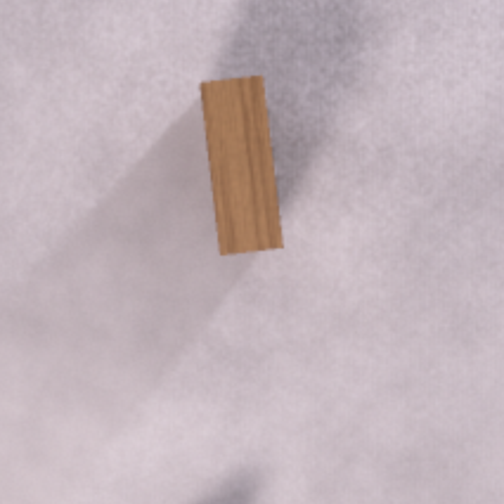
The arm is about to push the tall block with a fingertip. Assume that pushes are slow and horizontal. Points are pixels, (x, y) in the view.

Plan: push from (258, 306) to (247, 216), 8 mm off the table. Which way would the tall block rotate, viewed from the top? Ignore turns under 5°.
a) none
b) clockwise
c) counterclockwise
a
